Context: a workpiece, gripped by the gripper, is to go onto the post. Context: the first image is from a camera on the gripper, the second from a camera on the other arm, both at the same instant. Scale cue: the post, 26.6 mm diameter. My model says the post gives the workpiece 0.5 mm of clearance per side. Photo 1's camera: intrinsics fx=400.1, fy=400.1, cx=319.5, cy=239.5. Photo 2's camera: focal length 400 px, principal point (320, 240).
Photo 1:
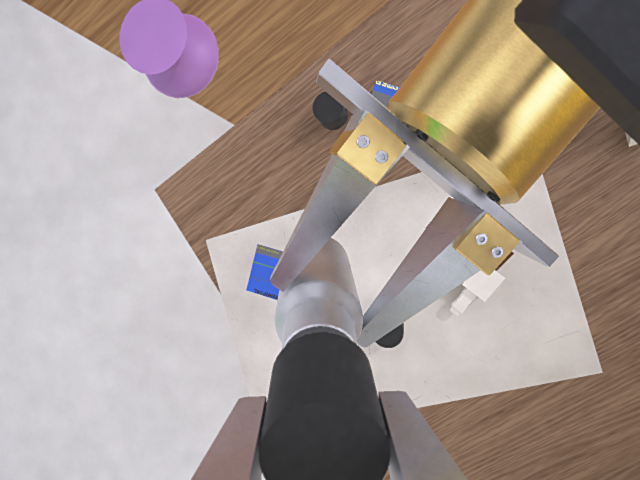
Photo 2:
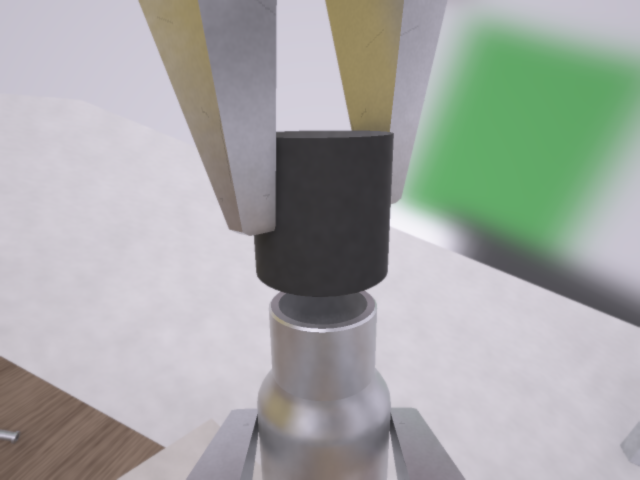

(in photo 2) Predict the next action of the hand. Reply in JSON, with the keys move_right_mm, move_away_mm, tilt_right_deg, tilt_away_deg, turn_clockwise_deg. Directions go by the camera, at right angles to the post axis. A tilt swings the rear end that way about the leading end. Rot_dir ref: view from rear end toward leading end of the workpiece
{"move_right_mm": 0.1, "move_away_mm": 0.4, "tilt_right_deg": 0, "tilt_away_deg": 0, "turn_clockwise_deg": 0}
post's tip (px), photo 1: (320, 360)
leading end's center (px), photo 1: (321, 376)
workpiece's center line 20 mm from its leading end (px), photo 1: (323, 423)
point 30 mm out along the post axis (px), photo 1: (322, 426)
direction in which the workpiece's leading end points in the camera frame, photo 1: [-0.02, -0.29, 0.96]
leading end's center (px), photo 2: (321, 268)
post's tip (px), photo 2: (322, 302)
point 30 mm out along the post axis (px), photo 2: (321, 180)
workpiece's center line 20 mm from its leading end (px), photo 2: (321, 185)
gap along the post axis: 0.89 cm
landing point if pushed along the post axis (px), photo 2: (322, 302)
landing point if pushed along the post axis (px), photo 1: (321, 359)
